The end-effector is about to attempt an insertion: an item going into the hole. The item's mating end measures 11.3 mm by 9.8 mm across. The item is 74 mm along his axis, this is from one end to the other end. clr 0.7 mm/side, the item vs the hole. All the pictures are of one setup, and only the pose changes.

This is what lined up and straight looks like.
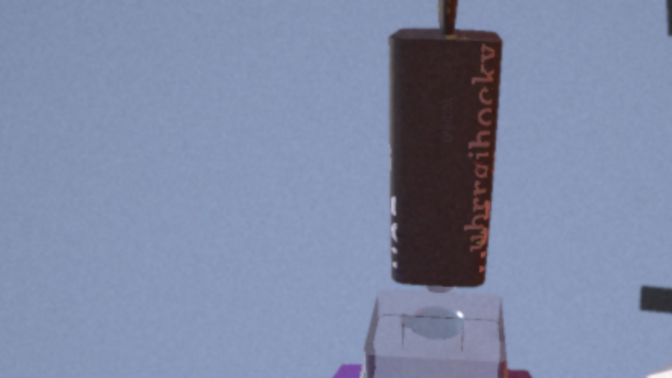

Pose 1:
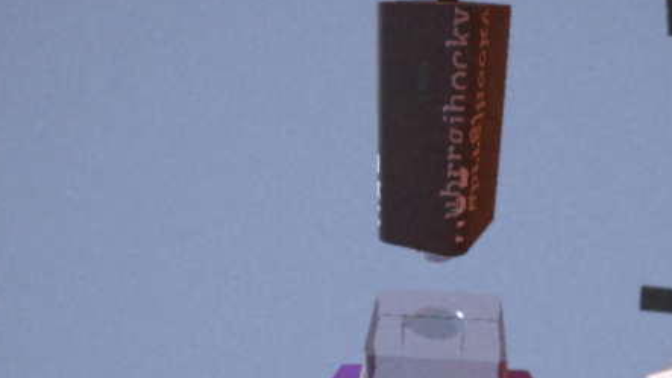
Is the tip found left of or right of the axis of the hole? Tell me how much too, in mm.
0 mm
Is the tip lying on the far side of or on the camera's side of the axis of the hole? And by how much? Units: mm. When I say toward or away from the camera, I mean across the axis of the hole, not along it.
3 mm to the far side
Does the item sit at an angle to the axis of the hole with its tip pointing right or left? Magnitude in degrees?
0.6° left
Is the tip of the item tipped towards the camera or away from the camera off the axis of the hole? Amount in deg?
0.2° away
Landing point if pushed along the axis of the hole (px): (435, 314)

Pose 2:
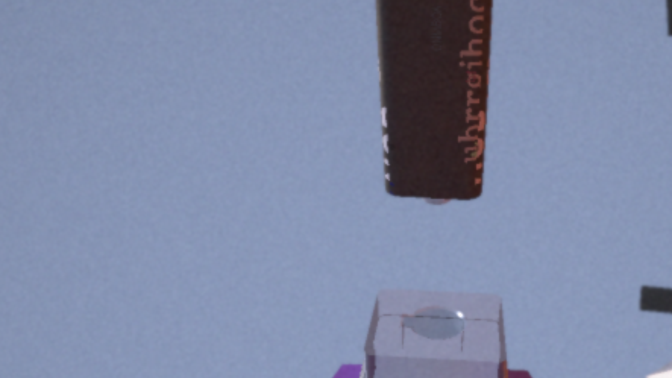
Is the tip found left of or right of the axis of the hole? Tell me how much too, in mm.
1 mm left
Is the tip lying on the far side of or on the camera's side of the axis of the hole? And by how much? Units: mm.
6 mm to the far side
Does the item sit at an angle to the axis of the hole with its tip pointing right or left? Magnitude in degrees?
0.9° right
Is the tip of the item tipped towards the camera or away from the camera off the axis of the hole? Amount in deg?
9.8° away
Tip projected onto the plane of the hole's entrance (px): (433, 306)

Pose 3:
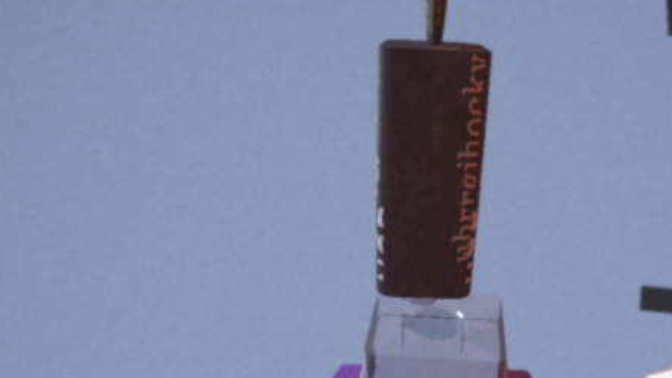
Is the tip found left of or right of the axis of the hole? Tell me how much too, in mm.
3 mm left
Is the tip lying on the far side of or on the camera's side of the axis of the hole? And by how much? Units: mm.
2 mm to the camera's side
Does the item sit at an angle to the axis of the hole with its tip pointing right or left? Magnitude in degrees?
1.5° left
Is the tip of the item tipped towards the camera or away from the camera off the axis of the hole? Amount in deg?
2.2° towards
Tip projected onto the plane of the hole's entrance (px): (421, 326)

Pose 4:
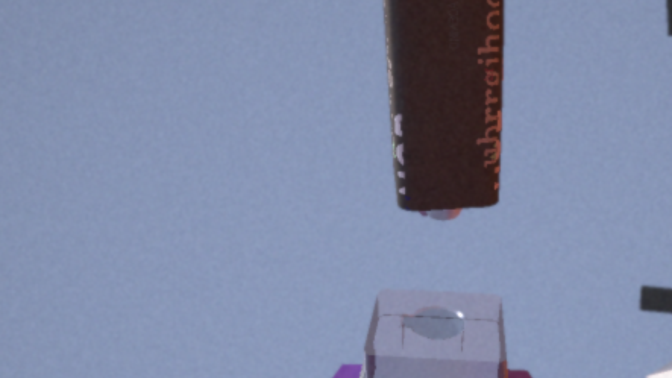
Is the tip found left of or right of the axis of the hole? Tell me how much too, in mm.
0 mm
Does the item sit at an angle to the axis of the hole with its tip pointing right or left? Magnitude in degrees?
2.5° right
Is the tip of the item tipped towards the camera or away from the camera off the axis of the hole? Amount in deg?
4.2° away
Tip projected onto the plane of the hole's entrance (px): (439, 321)

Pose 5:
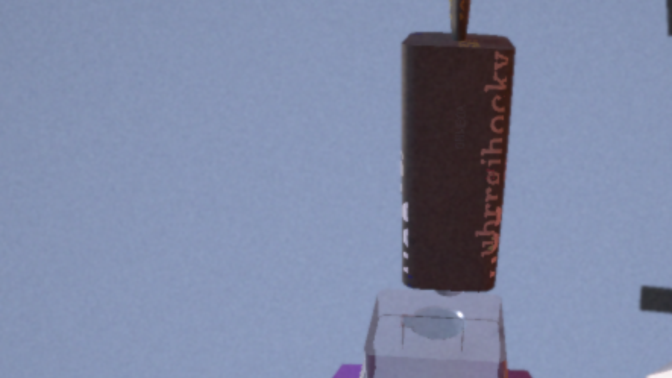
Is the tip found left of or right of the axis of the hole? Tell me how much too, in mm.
2 mm right
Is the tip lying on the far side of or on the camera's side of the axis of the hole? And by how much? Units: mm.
0 mm
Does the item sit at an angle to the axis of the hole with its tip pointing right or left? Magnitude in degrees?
0.0°
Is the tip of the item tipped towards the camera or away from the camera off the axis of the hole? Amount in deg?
0.9° away
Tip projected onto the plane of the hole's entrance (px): (446, 321)
